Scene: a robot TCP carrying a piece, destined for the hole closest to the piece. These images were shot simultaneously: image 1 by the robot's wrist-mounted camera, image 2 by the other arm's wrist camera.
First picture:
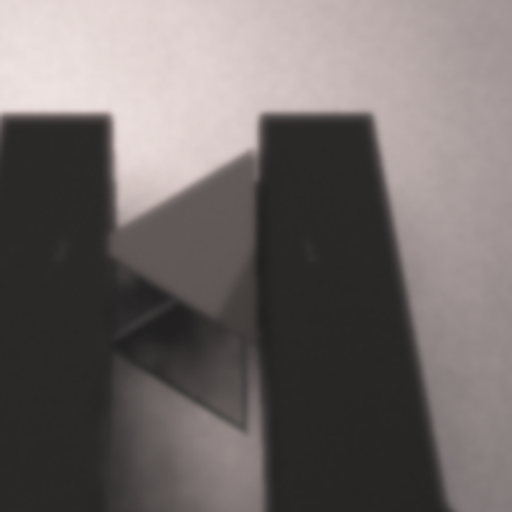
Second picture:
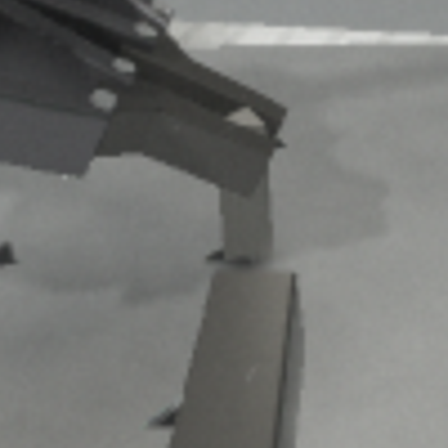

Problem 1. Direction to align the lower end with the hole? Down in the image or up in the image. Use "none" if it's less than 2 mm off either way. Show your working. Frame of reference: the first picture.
Lower end at (214, 270), hole at (197, 343)
Gap along the axis ≈ 1.3 mm
Pushed straight in, it lands at (213, 271)
Its miss has a component of 71.9 px up in the image
Scale that way ≈ 13.82 px/mm
Offset = 71.9 / 13.82 = 5.2 mm
=> Down
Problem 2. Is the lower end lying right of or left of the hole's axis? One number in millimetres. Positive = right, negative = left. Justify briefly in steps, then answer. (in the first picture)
Lower end at (214, 270), hole at (197, 343)
Gap along the axis ≈ 1.3 mm
Pushed straight in, it lands at (213, 271)
Its miss has a component of 16.7 px right
Scale that way ≈ 13.05 px/mm
Offset = 16.7 / 13.05 = 1.3 mm
=> 1.3
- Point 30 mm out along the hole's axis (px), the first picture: (200, 337)
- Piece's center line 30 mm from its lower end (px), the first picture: (201, 245)
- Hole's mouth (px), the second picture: (230, 253)
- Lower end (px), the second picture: (252, 251)
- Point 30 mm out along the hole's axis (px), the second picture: (219, 133)
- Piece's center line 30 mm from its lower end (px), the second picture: (242, 128)
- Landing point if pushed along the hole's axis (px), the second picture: (252, 256)
